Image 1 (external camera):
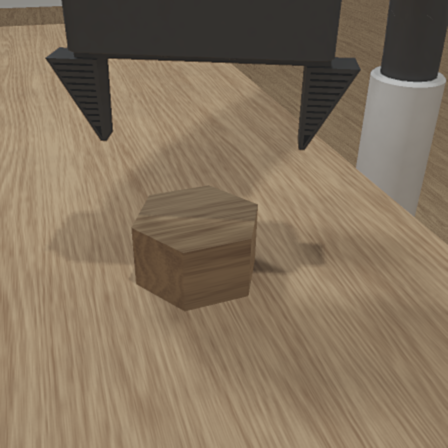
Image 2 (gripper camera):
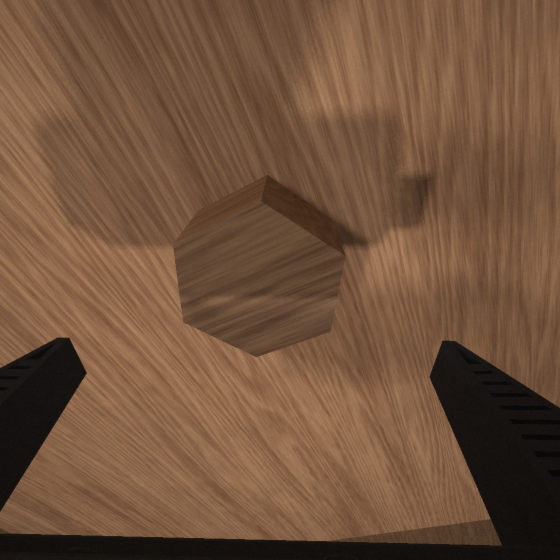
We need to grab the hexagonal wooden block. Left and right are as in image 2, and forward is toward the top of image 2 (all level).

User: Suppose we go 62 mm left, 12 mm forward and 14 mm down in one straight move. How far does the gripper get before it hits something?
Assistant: All the way
